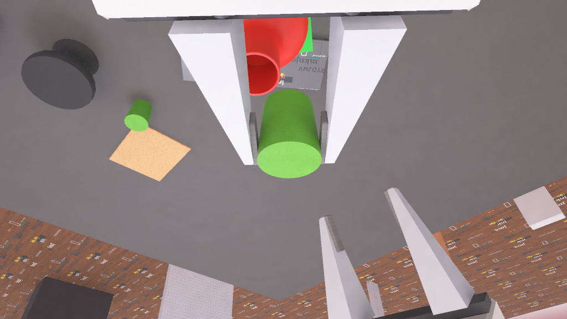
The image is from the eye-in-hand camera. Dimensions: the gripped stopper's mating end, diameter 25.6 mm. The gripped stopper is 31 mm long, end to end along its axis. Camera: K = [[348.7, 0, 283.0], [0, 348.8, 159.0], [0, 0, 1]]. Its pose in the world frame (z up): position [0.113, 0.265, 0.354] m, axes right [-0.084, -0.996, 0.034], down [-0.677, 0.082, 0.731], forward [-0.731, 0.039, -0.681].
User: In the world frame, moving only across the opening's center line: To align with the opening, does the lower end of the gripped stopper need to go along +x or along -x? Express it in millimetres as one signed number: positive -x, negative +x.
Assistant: +8.0
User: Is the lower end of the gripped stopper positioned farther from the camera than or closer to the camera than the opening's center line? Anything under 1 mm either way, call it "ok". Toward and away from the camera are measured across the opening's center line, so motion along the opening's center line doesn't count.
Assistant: closer
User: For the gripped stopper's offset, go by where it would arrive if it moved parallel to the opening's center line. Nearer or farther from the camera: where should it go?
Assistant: farther
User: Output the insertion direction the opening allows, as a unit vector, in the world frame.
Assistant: [0.00, 0.00, -1.00]
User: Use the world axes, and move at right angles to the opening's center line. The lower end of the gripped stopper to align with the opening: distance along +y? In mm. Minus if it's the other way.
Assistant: +17.8
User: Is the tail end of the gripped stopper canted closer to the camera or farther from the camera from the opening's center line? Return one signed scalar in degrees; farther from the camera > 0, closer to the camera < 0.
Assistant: +8
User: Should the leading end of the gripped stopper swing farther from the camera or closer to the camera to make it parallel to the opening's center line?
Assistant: farther
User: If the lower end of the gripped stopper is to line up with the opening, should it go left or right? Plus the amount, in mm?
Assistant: left, 16.9 mm
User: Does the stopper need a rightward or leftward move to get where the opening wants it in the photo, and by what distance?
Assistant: Leftward, 16.9 mm
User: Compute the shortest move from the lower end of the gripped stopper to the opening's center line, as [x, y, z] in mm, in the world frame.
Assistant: [-8.0, 17.8, 0.0]
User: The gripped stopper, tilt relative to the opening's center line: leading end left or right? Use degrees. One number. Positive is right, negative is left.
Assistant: +1
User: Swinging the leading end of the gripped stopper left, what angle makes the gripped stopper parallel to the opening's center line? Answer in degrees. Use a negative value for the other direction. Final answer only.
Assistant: +1
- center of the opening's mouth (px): [254, 75]
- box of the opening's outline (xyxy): [232, 54, 277, 93]
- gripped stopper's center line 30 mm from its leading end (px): [289, 159]
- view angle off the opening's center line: 33°
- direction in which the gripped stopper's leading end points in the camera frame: [-0.01, -0.82, 0.57]
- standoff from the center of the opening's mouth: 41.6 mm
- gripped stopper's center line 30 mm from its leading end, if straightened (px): [291, 153]
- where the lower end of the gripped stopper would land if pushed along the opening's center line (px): [284, 60]
